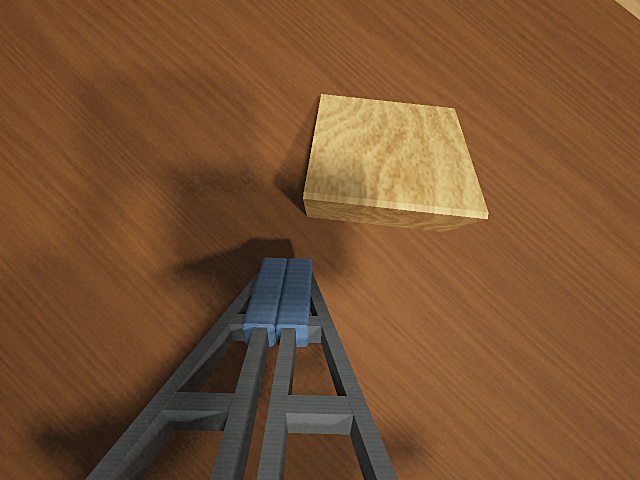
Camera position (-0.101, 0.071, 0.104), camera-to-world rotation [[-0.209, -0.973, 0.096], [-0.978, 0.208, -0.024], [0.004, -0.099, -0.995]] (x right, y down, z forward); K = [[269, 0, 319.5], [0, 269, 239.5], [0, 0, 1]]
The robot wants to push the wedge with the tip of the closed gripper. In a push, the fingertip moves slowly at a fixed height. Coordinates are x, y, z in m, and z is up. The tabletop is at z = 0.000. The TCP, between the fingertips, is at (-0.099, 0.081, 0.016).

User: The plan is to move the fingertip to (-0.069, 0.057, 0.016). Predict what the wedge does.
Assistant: It slides, and turns clockwise by about 20° (seen from above).

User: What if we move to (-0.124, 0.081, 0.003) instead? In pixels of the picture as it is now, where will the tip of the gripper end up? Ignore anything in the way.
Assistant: (306, 336)

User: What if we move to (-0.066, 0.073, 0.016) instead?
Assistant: (292, 167)

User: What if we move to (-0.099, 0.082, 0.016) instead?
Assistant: (284, 268)
